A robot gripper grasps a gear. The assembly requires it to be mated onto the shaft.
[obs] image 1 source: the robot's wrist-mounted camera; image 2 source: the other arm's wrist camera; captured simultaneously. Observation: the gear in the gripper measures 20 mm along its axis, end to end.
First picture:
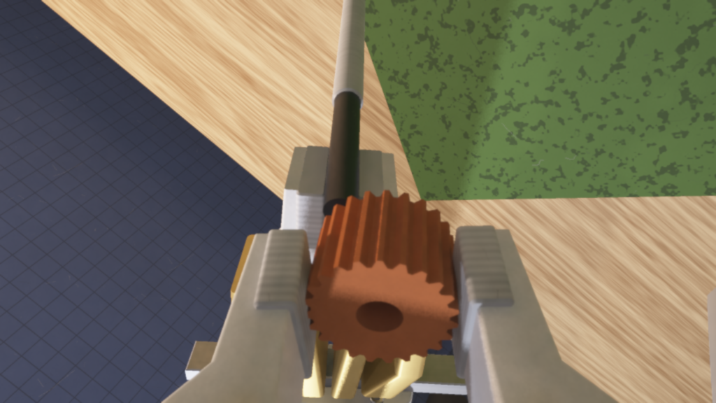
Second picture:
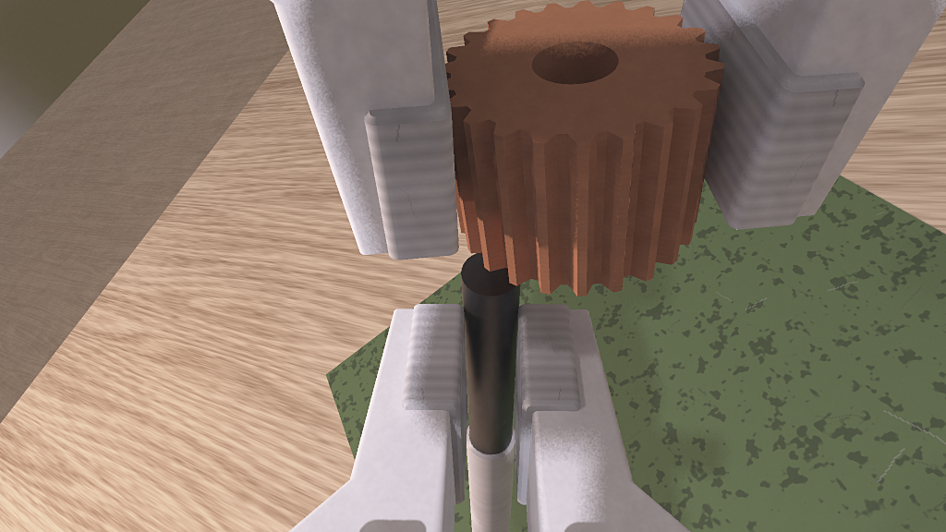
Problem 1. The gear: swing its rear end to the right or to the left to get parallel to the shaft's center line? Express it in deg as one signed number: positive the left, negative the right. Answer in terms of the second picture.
-5.7
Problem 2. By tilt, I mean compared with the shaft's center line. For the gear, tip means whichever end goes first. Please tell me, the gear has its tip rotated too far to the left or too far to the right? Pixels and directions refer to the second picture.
Too far to the right.
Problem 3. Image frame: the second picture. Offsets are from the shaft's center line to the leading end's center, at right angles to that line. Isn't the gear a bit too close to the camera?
No
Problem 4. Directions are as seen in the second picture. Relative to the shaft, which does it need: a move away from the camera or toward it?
toward
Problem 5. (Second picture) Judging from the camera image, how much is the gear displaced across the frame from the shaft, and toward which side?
10.1 mm toward the right
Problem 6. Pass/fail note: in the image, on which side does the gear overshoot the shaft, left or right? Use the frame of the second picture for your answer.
Right
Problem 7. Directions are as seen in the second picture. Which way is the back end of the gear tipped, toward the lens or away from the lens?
Away from the lens
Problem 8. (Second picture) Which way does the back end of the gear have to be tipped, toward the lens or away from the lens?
Toward the lens
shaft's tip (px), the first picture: [340, 211]
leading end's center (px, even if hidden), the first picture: [386, 243]
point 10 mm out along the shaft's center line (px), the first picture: [337, 243]
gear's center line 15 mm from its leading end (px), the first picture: [381, 297]
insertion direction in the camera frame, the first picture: [0.02, -0.67, 0.74]
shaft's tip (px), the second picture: [491, 272]
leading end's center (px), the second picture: [574, 209]
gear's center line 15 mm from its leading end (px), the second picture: [574, 102]
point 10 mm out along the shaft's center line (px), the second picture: [491, 219]
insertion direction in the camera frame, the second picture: [0.02, 0.65, 0.76]
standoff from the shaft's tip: 10.4 mm
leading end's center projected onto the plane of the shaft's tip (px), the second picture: [566, 264]
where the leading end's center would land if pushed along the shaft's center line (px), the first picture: [385, 210]
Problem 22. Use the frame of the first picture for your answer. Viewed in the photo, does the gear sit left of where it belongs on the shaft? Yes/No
No
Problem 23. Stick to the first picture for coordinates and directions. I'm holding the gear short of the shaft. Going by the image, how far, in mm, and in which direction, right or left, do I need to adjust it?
10.3 mm, left
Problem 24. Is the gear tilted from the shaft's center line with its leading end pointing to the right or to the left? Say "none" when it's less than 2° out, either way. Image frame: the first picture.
right
